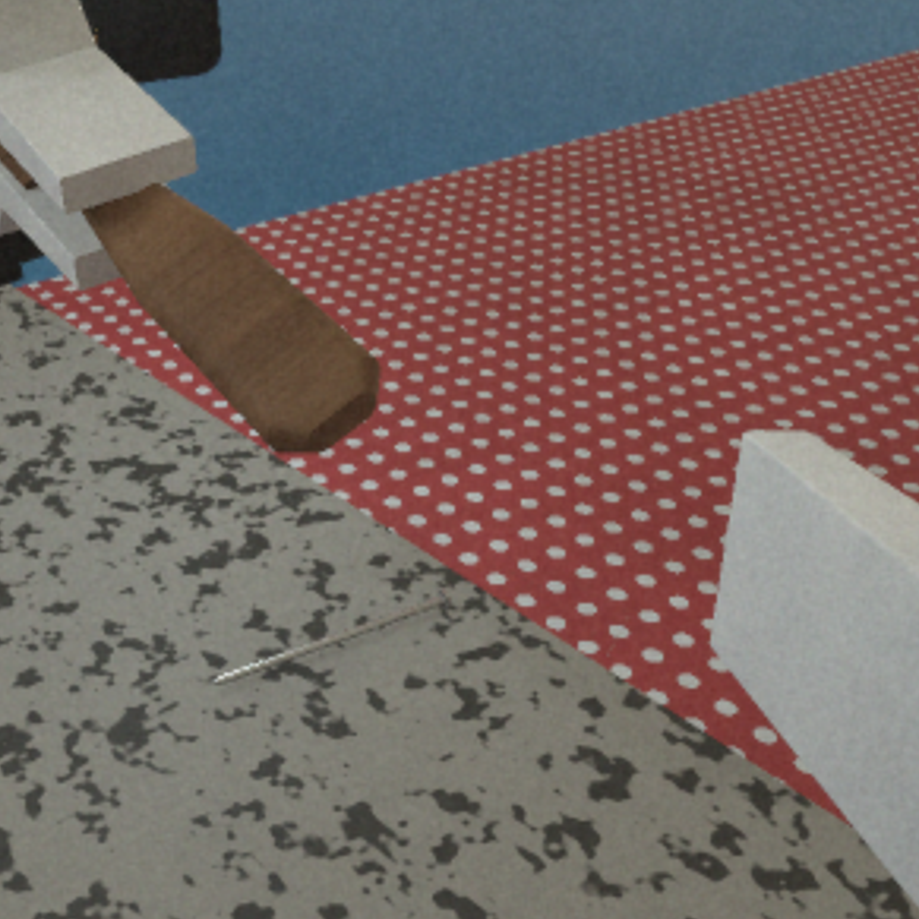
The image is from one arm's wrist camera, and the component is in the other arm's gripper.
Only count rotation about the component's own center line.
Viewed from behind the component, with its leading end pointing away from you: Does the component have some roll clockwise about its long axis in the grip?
Yes
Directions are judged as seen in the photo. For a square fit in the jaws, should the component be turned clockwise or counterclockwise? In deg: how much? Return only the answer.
Clockwise, 22 deg
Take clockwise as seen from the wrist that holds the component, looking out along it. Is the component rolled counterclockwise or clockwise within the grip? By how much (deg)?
Clockwise, 22 deg
